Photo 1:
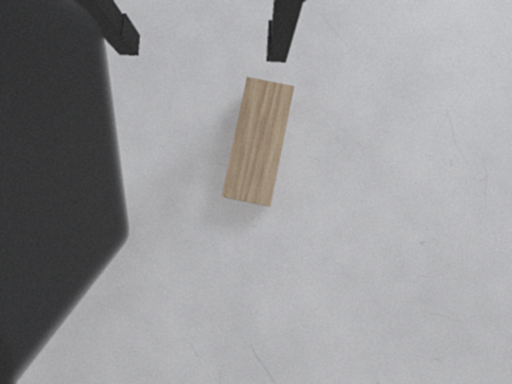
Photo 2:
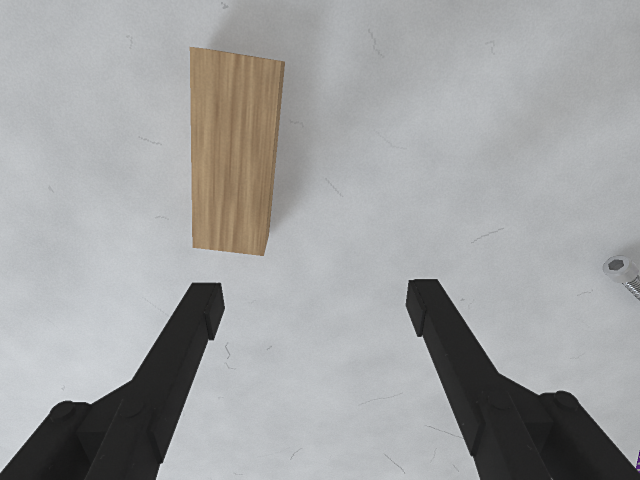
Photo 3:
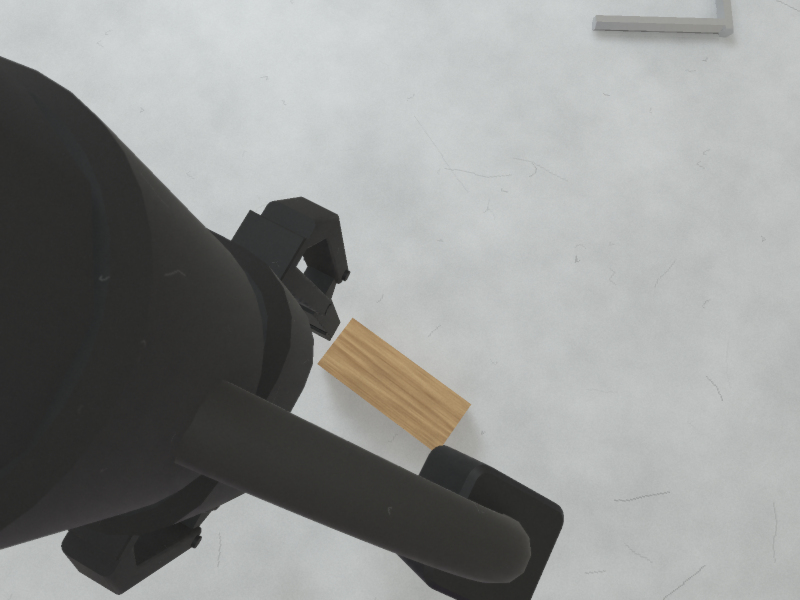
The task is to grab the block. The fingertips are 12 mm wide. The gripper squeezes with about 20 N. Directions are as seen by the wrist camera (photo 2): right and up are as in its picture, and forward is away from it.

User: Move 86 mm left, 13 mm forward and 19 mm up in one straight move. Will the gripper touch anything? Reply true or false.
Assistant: false
